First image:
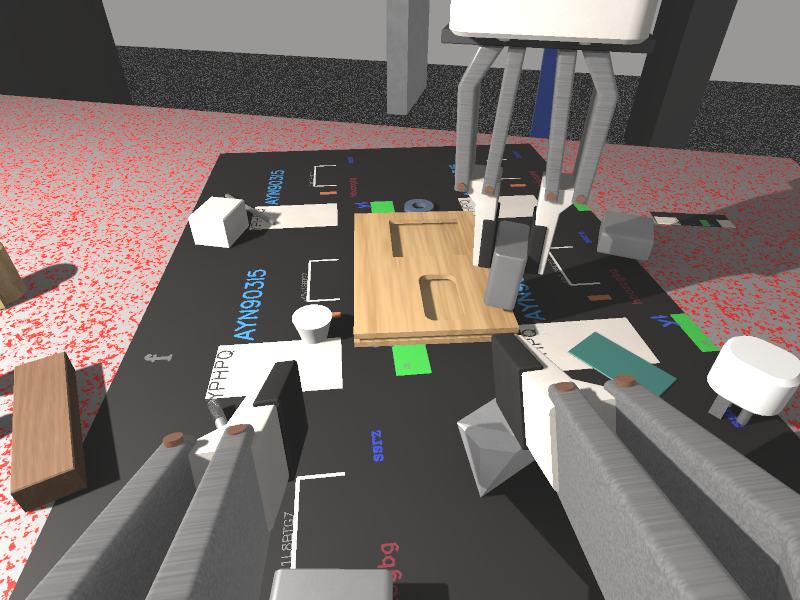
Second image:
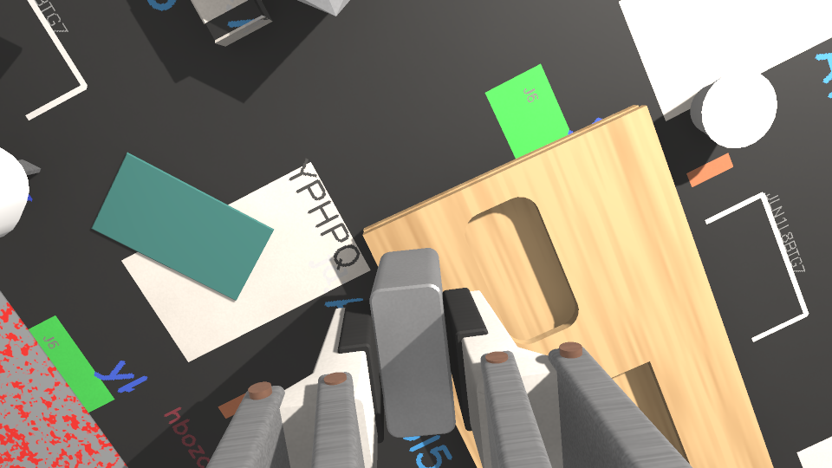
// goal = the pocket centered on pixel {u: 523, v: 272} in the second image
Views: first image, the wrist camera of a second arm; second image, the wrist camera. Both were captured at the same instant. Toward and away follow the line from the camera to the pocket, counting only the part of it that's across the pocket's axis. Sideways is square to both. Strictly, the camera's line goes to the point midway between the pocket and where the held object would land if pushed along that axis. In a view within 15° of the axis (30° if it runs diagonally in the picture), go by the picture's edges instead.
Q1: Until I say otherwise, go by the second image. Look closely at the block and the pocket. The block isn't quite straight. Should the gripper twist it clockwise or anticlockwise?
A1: anticlockwise

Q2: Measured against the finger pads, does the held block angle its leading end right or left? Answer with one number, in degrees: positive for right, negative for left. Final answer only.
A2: 4.1

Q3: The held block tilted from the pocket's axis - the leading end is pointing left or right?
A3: Right

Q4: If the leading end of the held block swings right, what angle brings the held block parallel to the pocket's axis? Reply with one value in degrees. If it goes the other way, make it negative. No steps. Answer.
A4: -3.6

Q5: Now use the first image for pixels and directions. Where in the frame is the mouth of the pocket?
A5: (441, 295)

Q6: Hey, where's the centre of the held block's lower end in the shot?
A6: (501, 288)

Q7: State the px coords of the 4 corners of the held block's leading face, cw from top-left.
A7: (490, 268), (516, 273), (512, 310), (484, 304)

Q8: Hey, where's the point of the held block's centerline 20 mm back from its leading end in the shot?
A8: (507, 262)

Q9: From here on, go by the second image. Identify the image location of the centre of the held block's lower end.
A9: (415, 313)

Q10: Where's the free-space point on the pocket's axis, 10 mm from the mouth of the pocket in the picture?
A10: (529, 281)

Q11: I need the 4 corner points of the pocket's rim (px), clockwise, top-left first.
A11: (458, 222), (530, 190), (584, 320), (515, 350)

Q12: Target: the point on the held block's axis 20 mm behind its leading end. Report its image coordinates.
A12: (414, 337)

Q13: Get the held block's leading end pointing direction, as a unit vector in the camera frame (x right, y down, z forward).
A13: [0.02, -0.23, 0.97]

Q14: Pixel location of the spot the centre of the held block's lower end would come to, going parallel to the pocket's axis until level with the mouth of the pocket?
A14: (414, 304)

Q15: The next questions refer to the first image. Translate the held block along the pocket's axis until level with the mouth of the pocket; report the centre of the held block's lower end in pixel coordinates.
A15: (499, 299)

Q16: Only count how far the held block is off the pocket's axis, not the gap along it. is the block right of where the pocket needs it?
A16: yes
